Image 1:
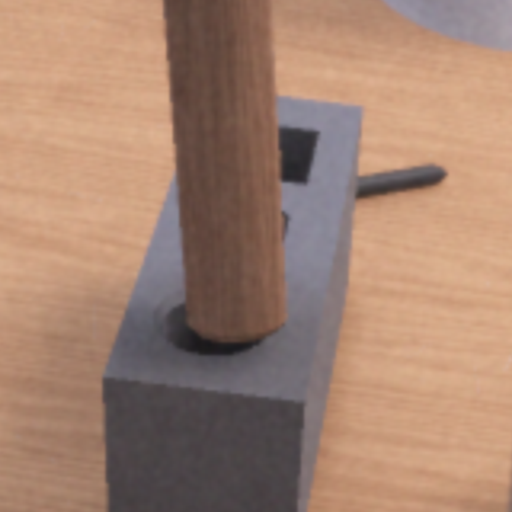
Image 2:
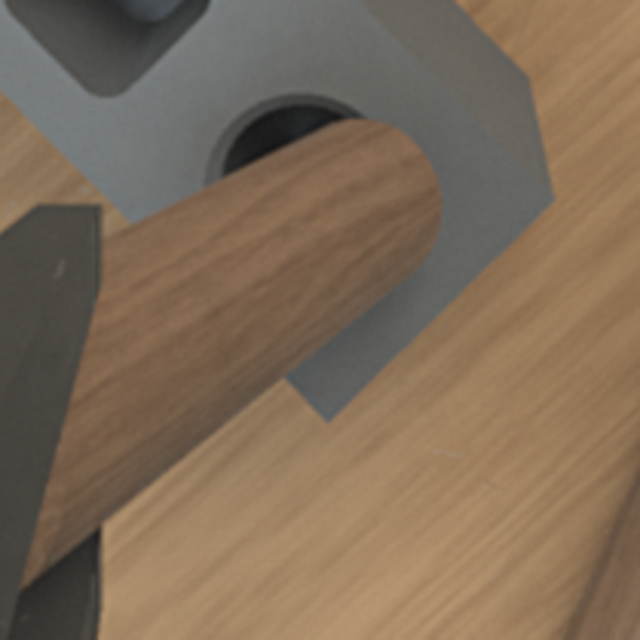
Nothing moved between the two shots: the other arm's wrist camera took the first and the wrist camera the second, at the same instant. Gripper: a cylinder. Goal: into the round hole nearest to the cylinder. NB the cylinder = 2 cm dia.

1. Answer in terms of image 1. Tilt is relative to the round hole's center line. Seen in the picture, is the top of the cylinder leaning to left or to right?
left
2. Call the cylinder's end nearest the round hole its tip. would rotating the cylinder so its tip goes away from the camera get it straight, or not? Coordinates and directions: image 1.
yes
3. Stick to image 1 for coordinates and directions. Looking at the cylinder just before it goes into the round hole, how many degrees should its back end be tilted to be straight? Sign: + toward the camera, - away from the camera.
+18°
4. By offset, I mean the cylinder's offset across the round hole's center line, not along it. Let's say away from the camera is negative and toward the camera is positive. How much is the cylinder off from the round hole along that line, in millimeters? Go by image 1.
+6.8 mm
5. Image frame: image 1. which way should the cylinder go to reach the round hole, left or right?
left
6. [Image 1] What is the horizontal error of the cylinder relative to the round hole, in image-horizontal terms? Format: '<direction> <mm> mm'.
right 5.1 mm
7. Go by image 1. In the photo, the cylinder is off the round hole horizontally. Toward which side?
The right side
